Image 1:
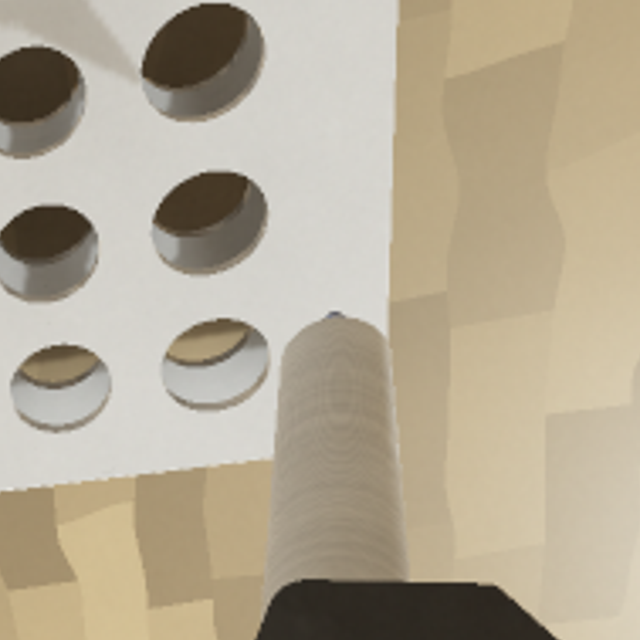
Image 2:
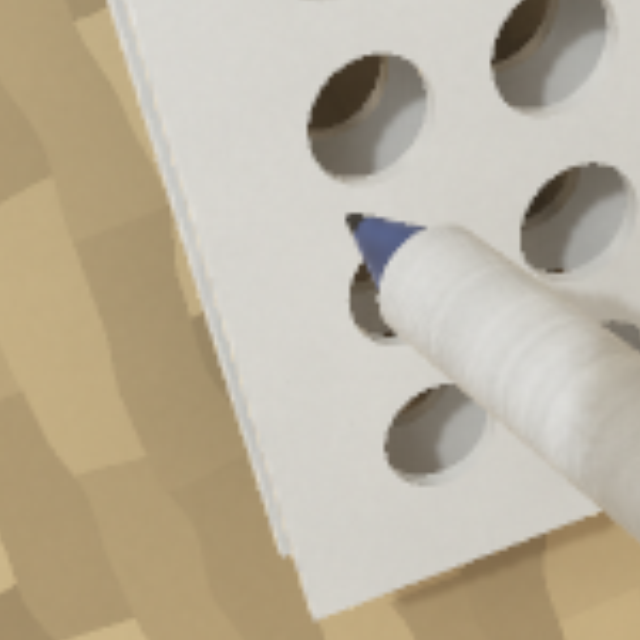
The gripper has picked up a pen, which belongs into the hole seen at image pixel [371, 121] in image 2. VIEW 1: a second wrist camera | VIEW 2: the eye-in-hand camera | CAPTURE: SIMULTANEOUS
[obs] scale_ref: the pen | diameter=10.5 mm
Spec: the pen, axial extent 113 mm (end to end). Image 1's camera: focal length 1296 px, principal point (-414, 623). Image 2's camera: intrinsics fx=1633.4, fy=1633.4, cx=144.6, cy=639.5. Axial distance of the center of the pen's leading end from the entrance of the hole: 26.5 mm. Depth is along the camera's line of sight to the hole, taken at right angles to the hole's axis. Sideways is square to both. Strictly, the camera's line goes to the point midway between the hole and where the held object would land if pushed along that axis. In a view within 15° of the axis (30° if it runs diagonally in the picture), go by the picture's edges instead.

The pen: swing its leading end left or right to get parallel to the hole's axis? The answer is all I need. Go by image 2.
right
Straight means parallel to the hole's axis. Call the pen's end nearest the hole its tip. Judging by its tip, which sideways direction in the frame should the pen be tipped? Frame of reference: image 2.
Right
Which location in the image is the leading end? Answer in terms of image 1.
(334, 315)
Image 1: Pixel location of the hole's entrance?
(209, 224)
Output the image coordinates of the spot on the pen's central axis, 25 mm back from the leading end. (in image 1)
(334, 400)
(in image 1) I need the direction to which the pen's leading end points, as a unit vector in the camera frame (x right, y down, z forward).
[0.42, -0.53, 0.74]
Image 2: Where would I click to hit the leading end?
(350, 217)
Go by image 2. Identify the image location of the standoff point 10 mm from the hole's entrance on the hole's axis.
(403, 154)
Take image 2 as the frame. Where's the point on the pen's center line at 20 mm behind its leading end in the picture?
(463, 306)
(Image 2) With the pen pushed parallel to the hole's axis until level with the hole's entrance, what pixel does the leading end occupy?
(272, 121)
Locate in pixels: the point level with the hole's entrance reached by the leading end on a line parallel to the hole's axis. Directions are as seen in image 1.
(296, 237)
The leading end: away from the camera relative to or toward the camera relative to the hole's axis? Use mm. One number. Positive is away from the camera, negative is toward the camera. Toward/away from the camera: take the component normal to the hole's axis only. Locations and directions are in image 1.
7.0
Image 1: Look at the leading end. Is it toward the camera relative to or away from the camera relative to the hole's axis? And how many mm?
7.0 mm away
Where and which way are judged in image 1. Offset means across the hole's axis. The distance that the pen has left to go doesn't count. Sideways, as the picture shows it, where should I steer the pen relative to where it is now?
Further left
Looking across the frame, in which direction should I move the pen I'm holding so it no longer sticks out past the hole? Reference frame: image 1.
To the left.
